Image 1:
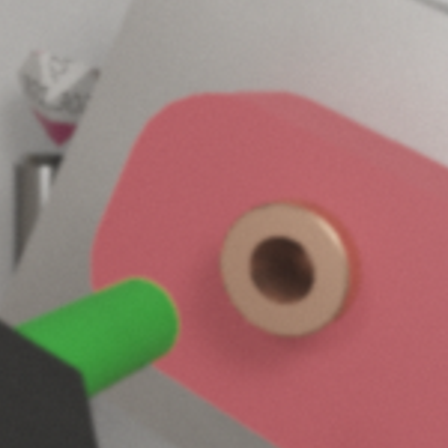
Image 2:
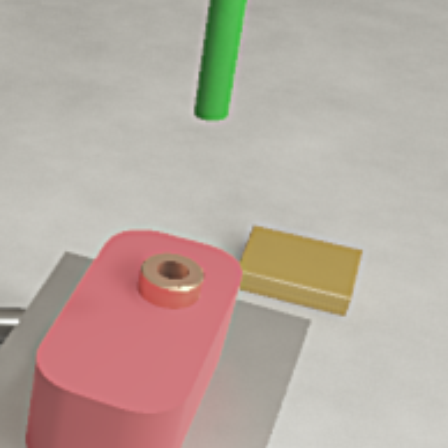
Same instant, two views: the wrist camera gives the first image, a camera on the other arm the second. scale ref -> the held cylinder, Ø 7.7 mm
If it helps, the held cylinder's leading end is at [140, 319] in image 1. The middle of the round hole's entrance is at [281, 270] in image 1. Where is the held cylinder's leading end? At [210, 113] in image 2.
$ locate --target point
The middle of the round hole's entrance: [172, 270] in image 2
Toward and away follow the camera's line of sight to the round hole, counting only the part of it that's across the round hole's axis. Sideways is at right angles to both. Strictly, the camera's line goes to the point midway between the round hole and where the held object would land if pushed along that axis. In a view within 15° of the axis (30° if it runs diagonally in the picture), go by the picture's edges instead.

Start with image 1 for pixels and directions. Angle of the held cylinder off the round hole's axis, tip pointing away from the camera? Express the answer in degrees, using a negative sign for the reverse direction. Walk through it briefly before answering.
If it were straight, the held cylinder would be seen about 24° from end-on
It's seen about 28° from end-on
Its rear end leans 28 - 24 = 4° farther from the camera, so its tip points closer to the camera
Answer: -4
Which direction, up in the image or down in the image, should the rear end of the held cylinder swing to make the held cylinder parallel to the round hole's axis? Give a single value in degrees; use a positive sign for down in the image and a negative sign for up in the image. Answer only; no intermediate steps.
-1
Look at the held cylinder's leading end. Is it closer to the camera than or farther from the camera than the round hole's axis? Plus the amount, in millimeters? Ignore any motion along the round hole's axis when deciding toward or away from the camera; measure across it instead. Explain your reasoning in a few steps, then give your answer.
Image 1: tip at [140, 319], round hole at [281, 270]
Image 2: tip at [210, 113], round hole at [172, 270]
Let g be the gap along the axis, d the offset away from image 1's camera, and s the offset downward in image 1
s ≈ -1.0 mm
In image 1 it looks 14.0 mm out along the axis: 0.31 g + 0.95 d + 0.01 s = 14.0
In image 2 it looks 37.0 mm out along the axis: 0.82 g + 0.42 d - 0.39 s = 37.0
Solving: g = 44.5 mm, d = 0.2 mm
Answer: Farther, 0.2 mm
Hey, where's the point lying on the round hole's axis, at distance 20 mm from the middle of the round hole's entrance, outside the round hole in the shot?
[230, 292]
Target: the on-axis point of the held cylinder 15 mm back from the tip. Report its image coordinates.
[68, 355]
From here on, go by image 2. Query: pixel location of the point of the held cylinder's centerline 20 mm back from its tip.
[223, 30]
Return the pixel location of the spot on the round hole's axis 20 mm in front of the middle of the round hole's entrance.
[187, 205]
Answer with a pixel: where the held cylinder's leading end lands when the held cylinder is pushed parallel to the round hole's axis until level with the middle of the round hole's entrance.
[175, 268]
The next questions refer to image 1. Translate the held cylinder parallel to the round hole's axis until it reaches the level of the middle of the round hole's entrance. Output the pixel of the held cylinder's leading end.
[275, 263]
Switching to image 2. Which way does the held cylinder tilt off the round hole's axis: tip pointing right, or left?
Right
